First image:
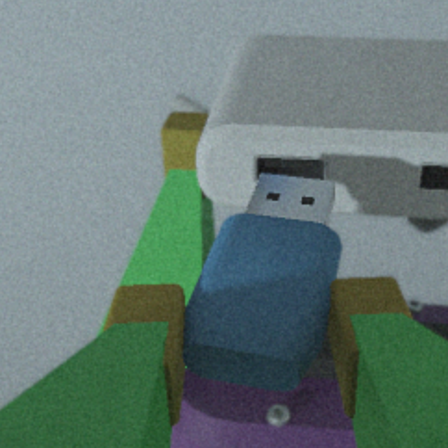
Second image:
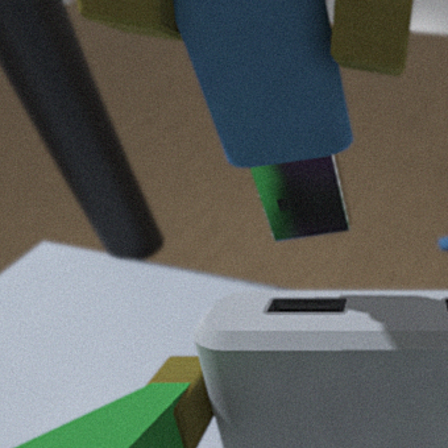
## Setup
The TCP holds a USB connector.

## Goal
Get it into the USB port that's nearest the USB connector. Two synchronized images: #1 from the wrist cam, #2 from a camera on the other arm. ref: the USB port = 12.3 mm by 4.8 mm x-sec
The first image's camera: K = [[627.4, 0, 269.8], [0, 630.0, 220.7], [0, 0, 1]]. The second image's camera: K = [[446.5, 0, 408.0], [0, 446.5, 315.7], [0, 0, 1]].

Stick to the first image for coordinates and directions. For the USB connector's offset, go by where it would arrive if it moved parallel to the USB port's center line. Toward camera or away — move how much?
3.5 mm away from the camera.
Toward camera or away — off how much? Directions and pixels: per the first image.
3.5 mm toward the camera.
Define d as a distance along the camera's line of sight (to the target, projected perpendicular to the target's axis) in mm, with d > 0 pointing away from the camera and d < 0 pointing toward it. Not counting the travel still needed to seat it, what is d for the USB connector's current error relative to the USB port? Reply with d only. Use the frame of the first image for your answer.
-3.5
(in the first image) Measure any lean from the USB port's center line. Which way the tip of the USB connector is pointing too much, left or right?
It points too much to the right.
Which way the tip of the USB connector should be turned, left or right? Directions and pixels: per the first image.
It should be turned to the left.
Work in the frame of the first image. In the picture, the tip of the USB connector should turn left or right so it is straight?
left
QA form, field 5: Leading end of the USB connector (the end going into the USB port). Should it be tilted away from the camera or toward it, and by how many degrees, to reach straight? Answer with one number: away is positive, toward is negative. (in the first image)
7.4°
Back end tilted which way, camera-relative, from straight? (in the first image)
Away from the camera.
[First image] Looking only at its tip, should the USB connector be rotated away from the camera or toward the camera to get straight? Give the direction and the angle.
Away from the camera, 7.4°
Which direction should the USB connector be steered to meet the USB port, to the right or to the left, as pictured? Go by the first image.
It should be steered to the left.
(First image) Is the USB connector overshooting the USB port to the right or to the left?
right
